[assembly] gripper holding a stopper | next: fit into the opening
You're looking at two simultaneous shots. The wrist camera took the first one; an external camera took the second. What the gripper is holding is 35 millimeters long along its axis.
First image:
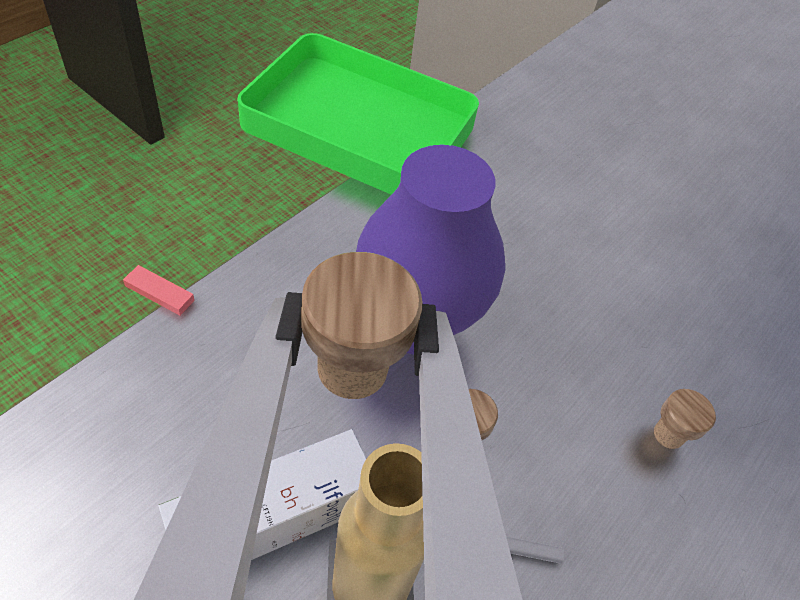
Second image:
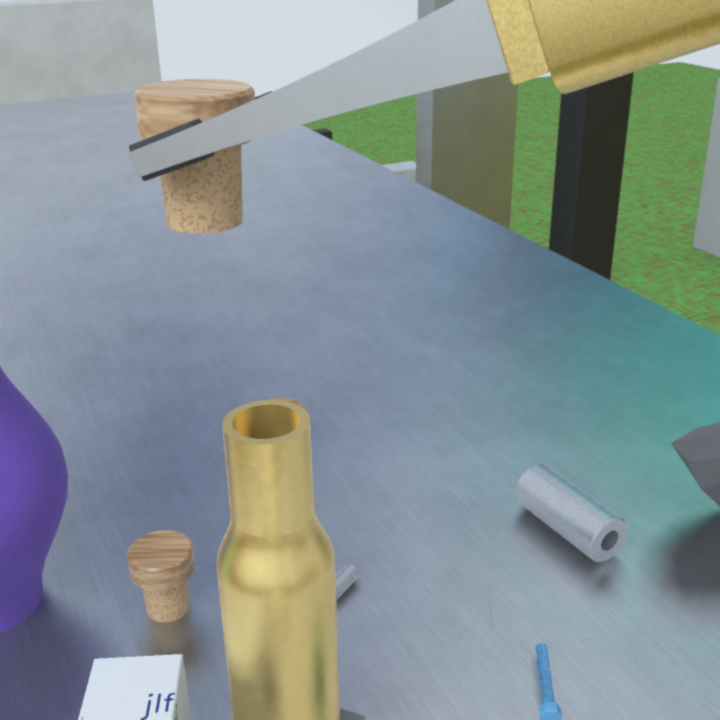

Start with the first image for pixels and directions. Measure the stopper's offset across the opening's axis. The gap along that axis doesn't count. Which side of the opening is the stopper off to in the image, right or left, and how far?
Left, 20.3 mm
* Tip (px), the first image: (352,368)
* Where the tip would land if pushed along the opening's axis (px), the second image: (226,451)
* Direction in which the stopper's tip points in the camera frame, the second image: [0.00, 0.90, 0.43]
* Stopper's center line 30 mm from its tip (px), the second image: (196,105)
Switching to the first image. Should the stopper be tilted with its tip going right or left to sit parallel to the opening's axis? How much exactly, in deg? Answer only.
Right, 1°
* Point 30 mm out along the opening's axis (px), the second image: (260,334)
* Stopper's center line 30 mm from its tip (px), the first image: (361,306)
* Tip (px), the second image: (204,222)
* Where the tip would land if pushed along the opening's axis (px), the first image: (343,468)
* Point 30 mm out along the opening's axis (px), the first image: (407,443)
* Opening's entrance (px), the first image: (398,478)
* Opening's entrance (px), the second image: (266,421)
